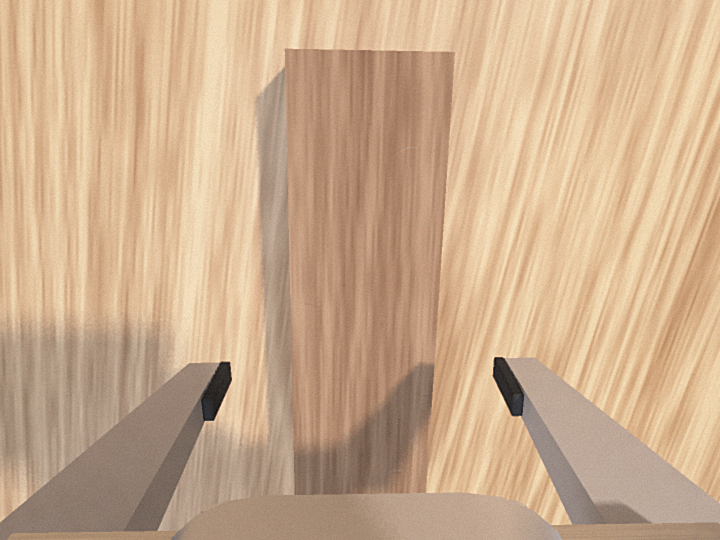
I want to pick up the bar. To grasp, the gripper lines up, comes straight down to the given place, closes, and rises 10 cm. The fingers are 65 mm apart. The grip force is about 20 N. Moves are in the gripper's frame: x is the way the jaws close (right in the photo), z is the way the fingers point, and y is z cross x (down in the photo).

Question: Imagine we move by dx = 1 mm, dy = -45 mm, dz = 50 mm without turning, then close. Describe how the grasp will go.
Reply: It's held firmly, and lifts cleanly.

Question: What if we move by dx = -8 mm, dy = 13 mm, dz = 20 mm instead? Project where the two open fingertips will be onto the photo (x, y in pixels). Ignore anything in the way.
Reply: (223, 377) and (446, 373)
